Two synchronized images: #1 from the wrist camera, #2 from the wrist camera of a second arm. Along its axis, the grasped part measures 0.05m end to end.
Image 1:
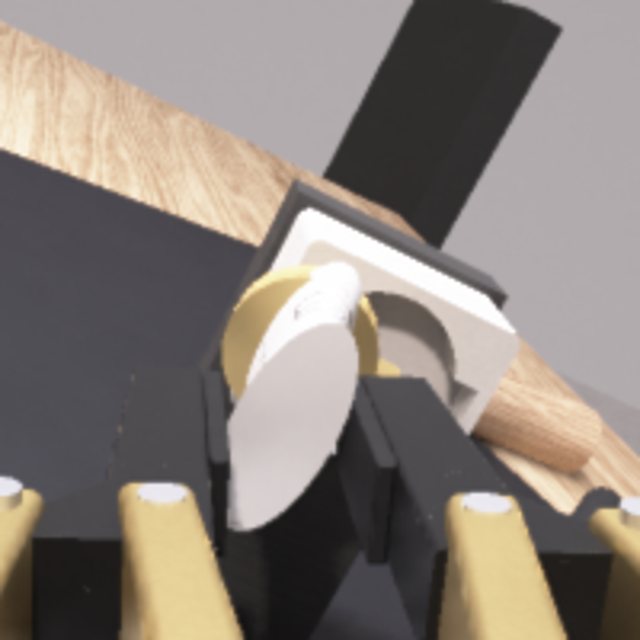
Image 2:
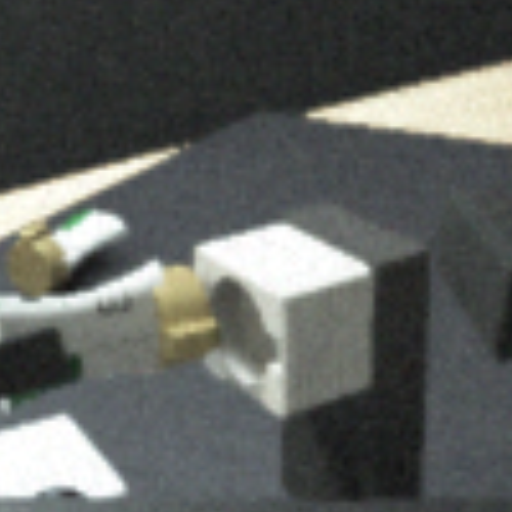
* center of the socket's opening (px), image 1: (374, 370)
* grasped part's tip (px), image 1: (303, 337)
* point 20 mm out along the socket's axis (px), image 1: (389, 410)
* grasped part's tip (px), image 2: (194, 312)
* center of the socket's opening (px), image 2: (238, 330)
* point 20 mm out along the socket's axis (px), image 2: (164, 352)
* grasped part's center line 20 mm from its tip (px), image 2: (118, 329)
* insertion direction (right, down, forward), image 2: [0.88, -0.22, 0.42]
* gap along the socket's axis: 4.1 mm
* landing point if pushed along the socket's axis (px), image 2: (208, 308)
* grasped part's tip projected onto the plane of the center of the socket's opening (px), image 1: (302, 330)
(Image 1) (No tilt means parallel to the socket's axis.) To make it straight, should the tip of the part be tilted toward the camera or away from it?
The tip should be tilted 5° toward the camera.
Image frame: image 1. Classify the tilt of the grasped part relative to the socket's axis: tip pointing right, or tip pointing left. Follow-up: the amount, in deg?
5 deg right
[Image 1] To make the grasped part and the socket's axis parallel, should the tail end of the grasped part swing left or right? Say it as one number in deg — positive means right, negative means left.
5
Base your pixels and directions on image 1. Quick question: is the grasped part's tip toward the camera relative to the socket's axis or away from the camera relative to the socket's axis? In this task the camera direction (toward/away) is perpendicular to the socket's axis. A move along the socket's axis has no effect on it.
toward
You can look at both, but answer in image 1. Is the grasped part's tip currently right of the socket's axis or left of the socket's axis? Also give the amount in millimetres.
9.2 mm left
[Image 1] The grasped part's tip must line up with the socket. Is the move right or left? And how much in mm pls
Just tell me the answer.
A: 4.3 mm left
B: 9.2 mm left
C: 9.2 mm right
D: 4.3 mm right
C
